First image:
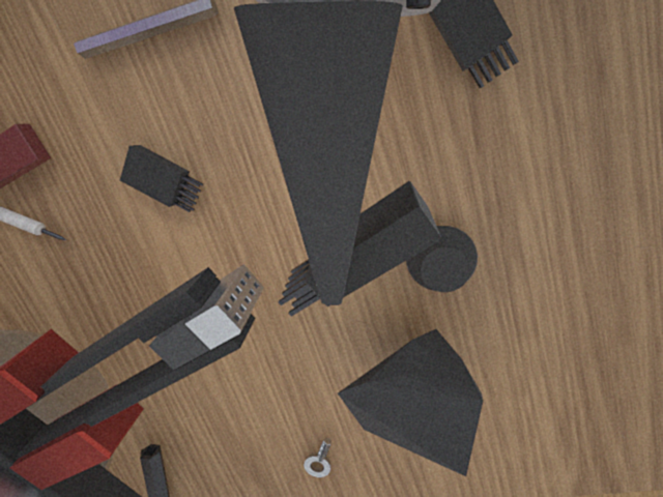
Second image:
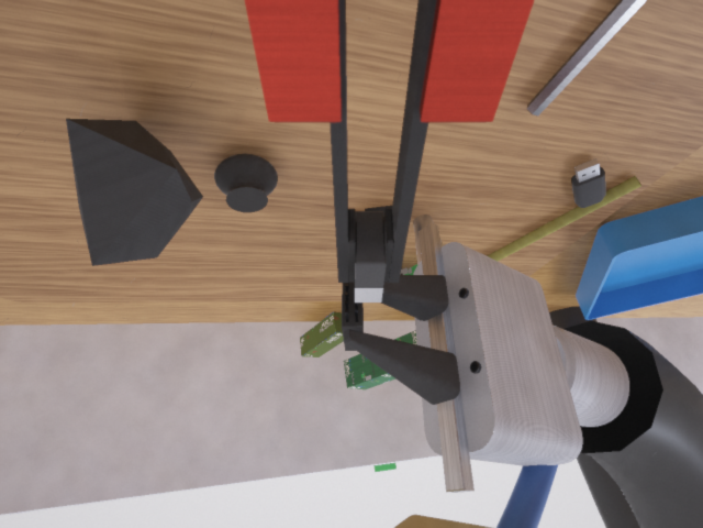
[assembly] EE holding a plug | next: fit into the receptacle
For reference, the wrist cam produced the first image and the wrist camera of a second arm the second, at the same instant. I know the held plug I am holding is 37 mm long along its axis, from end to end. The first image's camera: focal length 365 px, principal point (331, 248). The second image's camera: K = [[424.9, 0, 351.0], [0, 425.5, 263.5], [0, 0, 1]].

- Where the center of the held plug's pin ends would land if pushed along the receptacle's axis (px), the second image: (351, 277)
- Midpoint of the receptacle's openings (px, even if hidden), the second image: (367, 277)
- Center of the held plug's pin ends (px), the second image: (351, 293)
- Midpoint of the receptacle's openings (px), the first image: (243, 295)

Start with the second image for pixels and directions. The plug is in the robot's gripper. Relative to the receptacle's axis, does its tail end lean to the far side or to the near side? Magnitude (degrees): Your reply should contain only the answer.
Far side, 2°
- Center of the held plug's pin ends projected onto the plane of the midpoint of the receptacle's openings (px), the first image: (257, 310)

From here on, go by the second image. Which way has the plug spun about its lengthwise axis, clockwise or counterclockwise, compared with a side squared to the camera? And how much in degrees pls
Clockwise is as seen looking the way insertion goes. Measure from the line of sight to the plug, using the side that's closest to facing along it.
Counterclockwise, 4°
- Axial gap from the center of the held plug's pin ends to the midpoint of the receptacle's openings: 0.0111 m
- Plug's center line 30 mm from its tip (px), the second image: (354, 324)
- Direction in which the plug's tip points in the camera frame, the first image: [-0.79, 0.52, 0.33]

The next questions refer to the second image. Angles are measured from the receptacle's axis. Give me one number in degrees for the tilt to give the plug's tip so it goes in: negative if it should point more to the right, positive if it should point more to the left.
-2°

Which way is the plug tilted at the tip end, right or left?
Left
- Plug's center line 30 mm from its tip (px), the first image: (396, 224)
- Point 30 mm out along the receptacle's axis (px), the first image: (342, 236)
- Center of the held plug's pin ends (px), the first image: (291, 291)

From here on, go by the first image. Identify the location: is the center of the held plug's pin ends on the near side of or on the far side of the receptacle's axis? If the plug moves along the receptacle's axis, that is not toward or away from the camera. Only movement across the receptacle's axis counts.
Far side

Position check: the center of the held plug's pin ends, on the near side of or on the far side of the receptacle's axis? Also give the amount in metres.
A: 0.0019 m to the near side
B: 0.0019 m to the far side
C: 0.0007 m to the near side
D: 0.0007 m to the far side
B
